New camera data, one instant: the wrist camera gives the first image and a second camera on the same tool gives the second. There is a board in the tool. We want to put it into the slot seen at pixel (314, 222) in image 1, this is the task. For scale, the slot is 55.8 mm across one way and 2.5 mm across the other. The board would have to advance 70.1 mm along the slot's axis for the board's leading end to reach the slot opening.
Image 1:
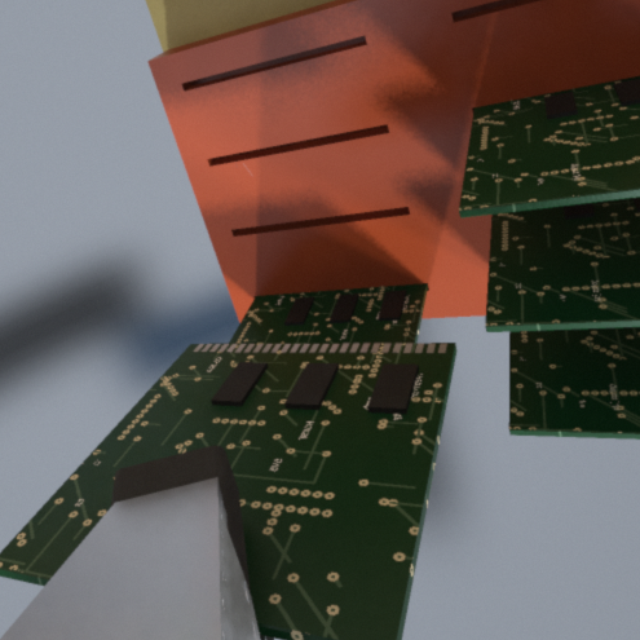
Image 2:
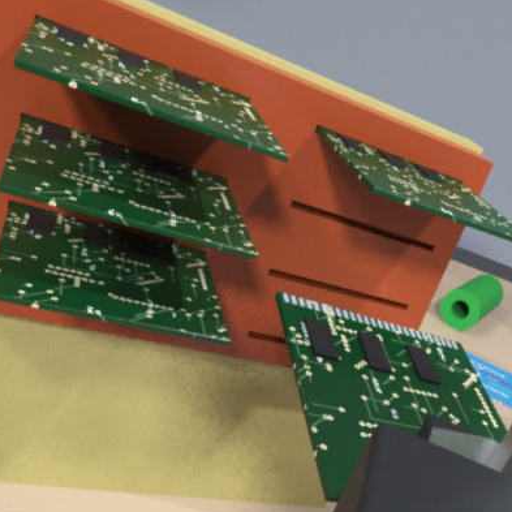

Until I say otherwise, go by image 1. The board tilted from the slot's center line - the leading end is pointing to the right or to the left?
Right
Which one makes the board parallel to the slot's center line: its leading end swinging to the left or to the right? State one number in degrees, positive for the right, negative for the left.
-5
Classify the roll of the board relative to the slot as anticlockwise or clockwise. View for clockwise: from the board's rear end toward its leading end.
Clockwise
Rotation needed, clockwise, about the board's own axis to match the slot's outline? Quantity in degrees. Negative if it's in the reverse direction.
-2
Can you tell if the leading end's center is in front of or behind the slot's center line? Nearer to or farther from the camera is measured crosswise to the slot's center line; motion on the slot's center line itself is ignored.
In front
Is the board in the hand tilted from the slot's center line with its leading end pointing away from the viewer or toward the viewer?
Away
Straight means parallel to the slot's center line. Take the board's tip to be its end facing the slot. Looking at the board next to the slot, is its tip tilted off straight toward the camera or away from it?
Its tip is tilted off away from the camera.
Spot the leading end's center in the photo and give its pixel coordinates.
(311, 346)
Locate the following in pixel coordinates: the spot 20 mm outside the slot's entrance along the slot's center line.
(297, 254)
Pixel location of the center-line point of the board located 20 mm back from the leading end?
(280, 400)
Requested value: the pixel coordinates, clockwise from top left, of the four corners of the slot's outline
(231, 229), (408, 206), (410, 214), (233, 236)
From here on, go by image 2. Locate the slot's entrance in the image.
(366, 227)
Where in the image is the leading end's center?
(374, 321)
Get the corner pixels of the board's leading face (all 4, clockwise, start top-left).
(280, 291), (458, 341), (455, 346), (277, 296)
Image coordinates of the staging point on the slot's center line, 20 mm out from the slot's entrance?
(384, 249)
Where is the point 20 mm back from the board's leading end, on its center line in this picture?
(394, 368)
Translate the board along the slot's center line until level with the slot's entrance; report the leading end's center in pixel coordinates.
(313, 225)
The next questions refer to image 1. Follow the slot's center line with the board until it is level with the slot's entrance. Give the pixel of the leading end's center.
(371, 200)
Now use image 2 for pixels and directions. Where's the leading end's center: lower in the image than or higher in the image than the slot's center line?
Higher
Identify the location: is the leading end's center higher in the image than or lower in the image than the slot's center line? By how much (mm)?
3.5 mm higher
